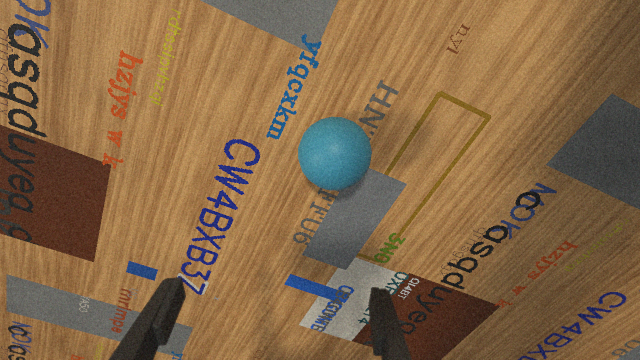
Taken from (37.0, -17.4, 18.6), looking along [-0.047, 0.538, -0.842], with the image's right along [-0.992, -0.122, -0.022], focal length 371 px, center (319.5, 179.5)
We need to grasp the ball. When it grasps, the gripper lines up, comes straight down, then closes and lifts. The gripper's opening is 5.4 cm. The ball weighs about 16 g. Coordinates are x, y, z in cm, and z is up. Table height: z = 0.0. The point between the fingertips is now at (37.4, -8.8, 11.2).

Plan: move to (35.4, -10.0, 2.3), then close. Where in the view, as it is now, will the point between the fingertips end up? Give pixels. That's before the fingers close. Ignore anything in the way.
(342, 130)

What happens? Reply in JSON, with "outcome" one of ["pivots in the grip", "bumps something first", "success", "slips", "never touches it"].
{"outcome": "slips"}

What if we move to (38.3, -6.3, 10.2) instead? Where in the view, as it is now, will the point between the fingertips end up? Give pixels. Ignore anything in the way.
(251, 312)

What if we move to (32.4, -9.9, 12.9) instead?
(476, 334)

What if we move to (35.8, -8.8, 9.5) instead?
(331, 253)

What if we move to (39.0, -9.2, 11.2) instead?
(221, 276)

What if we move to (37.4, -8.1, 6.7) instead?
(289, 213)

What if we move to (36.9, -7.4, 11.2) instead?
(291, 322)

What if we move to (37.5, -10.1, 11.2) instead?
(276, 258)
